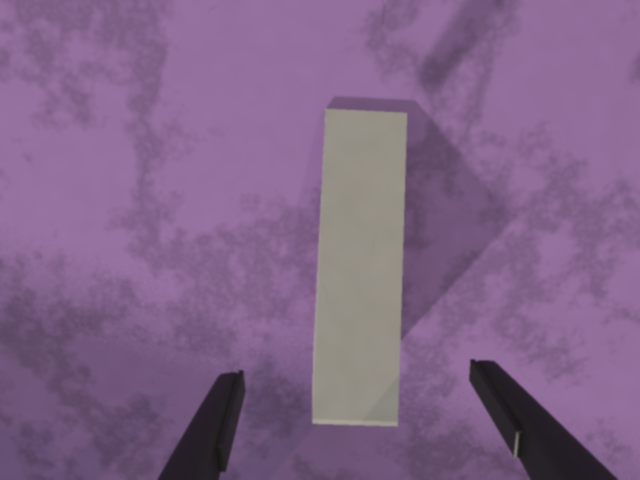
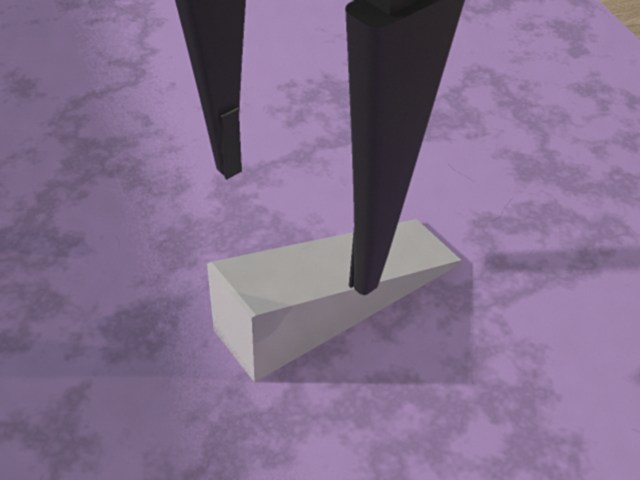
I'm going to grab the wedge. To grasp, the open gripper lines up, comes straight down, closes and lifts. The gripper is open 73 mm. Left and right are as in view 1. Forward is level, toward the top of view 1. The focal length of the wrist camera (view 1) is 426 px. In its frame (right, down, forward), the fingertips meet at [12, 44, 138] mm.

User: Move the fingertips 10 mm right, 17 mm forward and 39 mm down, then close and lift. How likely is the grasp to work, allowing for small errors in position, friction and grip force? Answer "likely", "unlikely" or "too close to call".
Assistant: likely
